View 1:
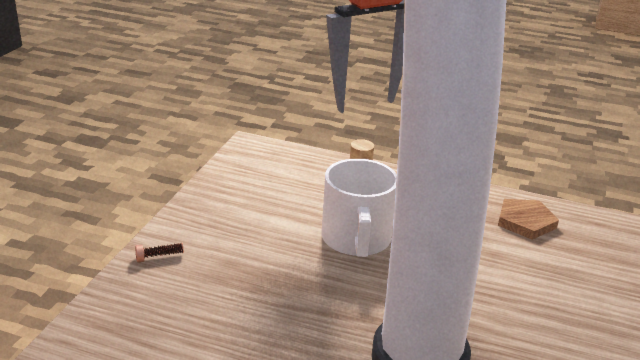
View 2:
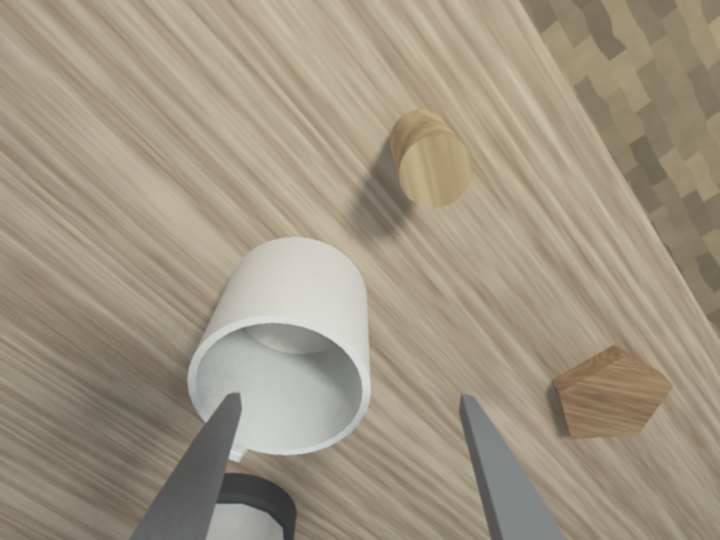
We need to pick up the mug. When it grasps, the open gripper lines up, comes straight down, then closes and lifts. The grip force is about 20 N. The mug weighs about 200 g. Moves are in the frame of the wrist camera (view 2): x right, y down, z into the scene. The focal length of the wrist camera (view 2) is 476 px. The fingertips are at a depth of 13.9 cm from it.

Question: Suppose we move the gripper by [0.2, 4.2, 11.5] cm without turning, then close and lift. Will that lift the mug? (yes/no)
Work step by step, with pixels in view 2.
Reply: Open fingertips: [298, 419] and [418, 420]
Their height above the table: 5.3 cm
Way in: a finger hits the mug at [293, 453].
Answer: no
